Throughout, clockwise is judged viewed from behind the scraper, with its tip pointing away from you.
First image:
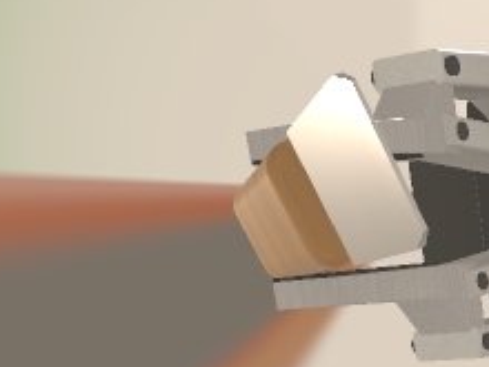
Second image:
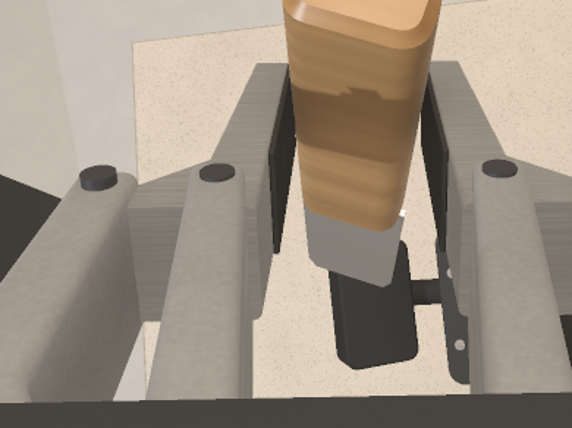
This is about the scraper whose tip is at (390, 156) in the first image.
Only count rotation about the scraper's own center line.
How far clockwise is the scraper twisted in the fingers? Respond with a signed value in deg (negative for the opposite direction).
19
